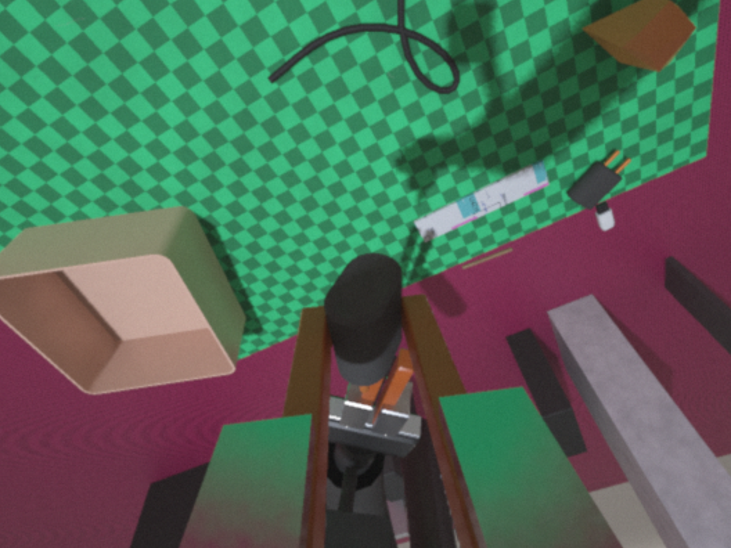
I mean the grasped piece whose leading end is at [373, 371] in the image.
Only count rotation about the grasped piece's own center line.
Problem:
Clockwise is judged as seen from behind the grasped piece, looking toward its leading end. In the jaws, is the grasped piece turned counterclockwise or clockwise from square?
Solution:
clockwise
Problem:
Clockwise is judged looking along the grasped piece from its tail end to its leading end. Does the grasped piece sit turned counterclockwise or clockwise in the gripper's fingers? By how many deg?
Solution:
clockwise, 30°
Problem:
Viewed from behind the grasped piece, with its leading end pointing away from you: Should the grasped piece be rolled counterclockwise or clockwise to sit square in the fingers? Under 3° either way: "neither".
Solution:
counterclockwise
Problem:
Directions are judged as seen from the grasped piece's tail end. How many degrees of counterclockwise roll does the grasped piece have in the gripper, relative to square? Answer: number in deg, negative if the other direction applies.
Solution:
-30
